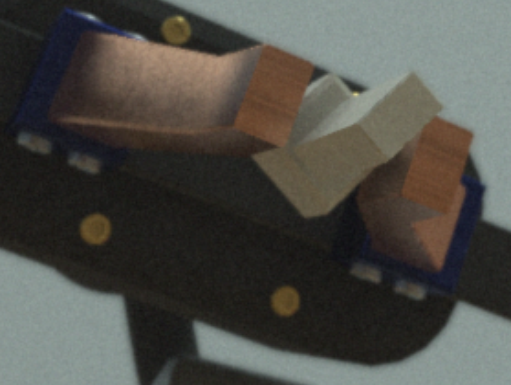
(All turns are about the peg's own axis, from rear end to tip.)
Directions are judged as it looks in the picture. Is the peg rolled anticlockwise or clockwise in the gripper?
clockwise
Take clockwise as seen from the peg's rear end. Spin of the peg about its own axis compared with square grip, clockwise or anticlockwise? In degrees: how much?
27° anticlockwise
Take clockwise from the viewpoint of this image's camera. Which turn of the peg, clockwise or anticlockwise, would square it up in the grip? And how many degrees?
27° anticlockwise
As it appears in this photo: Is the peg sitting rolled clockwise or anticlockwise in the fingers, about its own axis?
clockwise
